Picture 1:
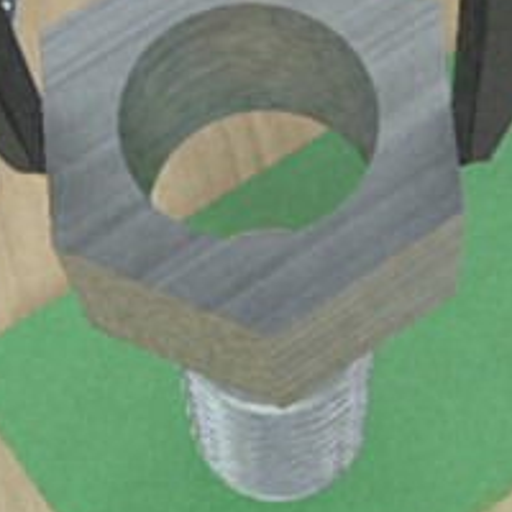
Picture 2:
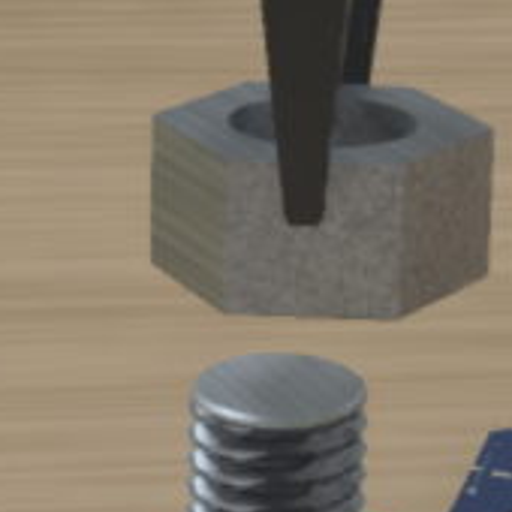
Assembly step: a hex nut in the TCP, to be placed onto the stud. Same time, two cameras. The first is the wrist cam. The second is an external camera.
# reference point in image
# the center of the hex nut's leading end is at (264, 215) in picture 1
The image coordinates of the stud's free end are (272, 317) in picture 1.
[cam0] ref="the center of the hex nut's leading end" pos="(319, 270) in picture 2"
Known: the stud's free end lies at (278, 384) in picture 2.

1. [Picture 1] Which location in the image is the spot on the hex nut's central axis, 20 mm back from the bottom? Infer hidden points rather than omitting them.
(249, 121)
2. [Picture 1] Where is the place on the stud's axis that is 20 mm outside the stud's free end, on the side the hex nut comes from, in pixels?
(269, 243)
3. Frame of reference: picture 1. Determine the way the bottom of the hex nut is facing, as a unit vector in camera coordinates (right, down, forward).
[-0.03, 0.24, 0.97]
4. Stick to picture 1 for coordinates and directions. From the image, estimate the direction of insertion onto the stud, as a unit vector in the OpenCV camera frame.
[-0.08, 0.24, 0.97]
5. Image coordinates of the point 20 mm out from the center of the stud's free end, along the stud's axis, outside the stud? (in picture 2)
(281, 242)
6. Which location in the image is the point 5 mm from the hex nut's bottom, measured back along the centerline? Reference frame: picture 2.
(320, 234)
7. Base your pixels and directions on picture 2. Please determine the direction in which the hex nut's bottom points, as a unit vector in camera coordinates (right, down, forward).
[-0.05, 0.97, 0.25]
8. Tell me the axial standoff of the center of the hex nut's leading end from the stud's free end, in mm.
16.2 mm
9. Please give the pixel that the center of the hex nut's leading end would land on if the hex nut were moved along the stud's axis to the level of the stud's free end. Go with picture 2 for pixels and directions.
(316, 385)
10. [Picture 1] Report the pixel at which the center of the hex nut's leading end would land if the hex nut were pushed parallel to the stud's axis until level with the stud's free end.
(268, 278)
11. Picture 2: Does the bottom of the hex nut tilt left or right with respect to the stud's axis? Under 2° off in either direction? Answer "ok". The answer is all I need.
ok
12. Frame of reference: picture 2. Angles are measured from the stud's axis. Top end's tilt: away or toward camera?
away
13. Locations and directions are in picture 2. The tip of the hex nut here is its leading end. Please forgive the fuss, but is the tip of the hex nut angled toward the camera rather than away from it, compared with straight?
Yes
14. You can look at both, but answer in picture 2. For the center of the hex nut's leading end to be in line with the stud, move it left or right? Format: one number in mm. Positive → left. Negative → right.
5.0
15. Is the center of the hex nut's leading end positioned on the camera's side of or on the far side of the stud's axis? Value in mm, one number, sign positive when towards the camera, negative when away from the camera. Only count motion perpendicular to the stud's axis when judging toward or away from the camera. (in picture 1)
-5.0
